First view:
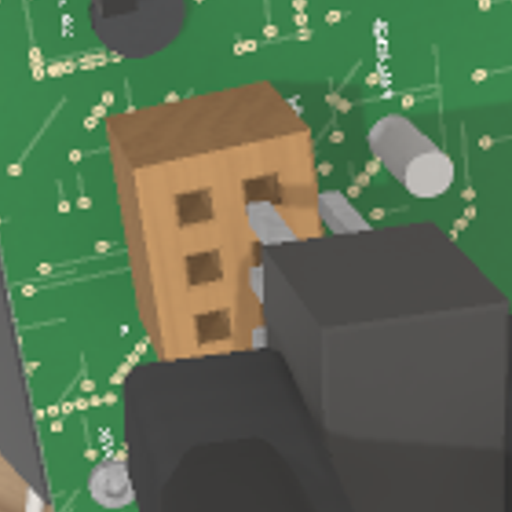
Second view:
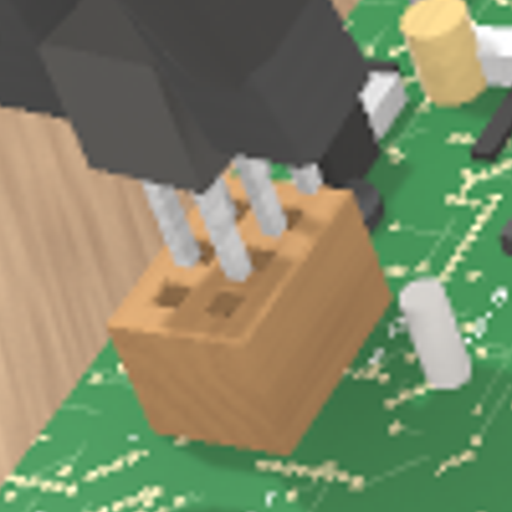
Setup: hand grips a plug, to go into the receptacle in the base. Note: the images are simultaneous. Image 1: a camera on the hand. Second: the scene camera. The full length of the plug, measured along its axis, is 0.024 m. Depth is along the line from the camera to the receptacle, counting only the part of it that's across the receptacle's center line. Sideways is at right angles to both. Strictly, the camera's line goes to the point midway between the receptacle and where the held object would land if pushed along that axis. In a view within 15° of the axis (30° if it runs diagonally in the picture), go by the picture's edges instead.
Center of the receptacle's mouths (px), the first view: [239, 262]
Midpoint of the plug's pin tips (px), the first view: [294, 270]
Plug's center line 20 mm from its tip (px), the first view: [390, 401]
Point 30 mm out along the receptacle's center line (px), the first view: [364, 462]
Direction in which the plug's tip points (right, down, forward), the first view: [-0.04, -0.40, 0.91]
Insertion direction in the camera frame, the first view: [-0.02, -0.39, 0.92]
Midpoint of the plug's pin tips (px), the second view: [249, 223]
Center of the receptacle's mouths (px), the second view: [228, 253]
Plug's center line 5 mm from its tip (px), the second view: [231, 177]
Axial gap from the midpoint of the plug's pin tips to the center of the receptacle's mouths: 4 mm
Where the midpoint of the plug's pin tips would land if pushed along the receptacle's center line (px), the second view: [263, 256]
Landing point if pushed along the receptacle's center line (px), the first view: [281, 251]

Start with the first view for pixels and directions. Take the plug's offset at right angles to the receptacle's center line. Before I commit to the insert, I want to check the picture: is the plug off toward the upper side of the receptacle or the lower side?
It's off toward the upper side in the picture.

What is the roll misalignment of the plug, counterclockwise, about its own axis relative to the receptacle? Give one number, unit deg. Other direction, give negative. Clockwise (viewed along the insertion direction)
-5

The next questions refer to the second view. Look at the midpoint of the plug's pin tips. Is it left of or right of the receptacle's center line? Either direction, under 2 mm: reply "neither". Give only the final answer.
Right
